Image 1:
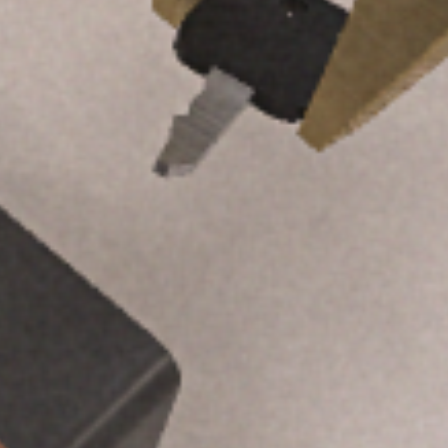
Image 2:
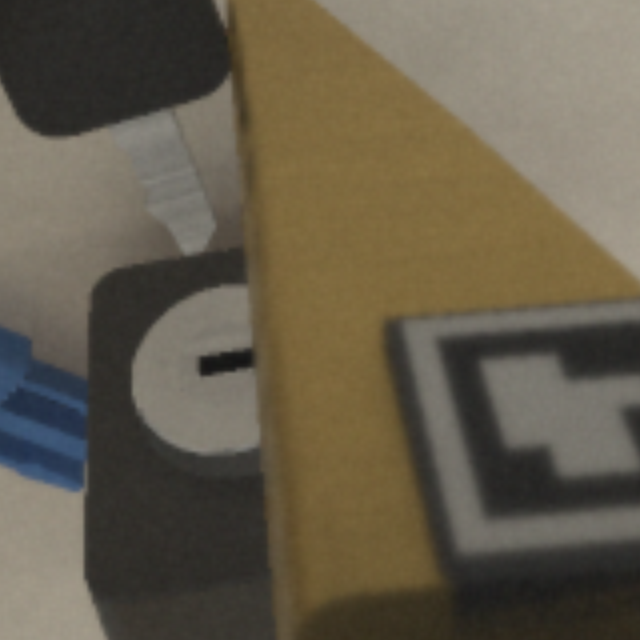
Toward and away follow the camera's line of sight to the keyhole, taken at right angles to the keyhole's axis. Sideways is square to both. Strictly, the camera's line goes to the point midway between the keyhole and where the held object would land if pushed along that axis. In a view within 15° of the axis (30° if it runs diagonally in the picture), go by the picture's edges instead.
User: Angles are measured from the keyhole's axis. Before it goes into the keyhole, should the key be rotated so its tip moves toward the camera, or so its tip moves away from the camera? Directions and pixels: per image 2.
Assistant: It should be rotated so its tip moves away from the camera.
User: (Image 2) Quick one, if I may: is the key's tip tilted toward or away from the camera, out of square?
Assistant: Toward
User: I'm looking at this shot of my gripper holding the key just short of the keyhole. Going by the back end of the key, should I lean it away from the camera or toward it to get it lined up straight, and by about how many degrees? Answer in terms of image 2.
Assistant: Toward the camera, 6°
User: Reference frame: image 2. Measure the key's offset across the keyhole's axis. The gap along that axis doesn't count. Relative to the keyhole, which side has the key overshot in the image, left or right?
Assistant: Left
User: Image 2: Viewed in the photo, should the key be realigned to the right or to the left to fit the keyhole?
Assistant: Right
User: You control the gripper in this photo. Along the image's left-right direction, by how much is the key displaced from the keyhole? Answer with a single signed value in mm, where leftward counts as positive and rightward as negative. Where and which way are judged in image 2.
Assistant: +0.8 mm
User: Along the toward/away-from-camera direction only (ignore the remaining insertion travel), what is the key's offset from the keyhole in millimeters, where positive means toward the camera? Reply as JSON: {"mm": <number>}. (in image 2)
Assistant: {"mm": 3.7}
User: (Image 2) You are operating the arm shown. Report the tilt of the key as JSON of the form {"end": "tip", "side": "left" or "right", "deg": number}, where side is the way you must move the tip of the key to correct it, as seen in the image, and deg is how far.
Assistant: {"end": "tip", "side": "left", "deg": 8}
